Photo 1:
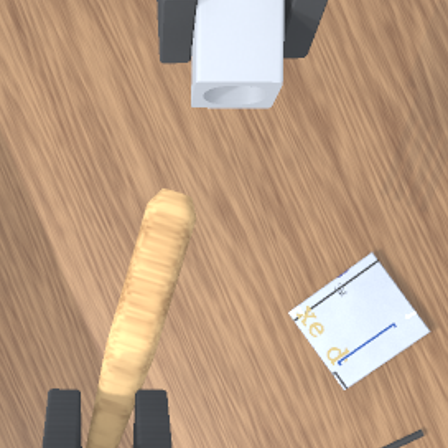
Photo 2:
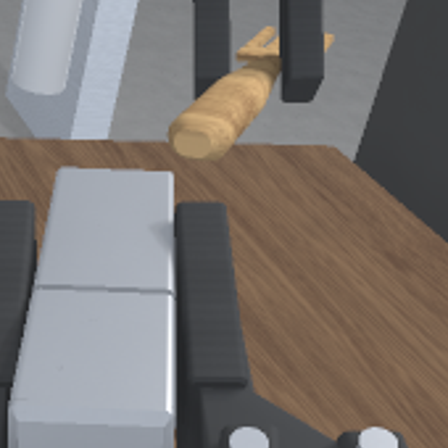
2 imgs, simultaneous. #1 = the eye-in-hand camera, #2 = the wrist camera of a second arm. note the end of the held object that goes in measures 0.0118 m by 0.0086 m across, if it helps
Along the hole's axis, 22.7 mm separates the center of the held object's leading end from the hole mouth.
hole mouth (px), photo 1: (235, 95)
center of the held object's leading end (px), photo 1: (177, 193)
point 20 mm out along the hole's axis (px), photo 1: (233, 184)
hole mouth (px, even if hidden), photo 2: (114, 212)
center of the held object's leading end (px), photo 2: (192, 143)
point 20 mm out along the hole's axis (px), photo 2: (119, 160)
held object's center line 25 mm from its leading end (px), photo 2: (224, 111)
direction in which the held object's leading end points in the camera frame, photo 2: [-0.30, 0.31, -0.90]
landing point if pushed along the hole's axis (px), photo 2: (194, 201)
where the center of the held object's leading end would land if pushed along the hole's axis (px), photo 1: (178, 90)

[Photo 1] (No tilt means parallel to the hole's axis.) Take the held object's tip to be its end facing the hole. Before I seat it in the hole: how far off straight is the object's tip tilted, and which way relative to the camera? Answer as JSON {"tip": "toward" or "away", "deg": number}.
{"tip": "toward", "deg": 7}

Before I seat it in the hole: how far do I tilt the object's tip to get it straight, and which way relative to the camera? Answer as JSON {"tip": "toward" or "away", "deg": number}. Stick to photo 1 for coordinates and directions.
{"tip": "away", "deg": 7}

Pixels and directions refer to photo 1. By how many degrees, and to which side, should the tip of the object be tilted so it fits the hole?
17° to the left

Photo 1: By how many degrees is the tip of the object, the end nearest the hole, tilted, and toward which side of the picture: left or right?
17° to the right

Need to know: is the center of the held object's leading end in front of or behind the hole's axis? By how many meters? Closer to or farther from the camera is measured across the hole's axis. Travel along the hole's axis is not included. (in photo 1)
0.0038 m in front

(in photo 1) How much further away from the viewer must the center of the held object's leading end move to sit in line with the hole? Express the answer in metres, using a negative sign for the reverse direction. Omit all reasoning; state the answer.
0.0038

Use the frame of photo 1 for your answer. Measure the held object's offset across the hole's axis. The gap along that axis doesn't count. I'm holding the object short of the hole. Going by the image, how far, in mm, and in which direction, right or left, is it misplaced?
12.9 mm, left
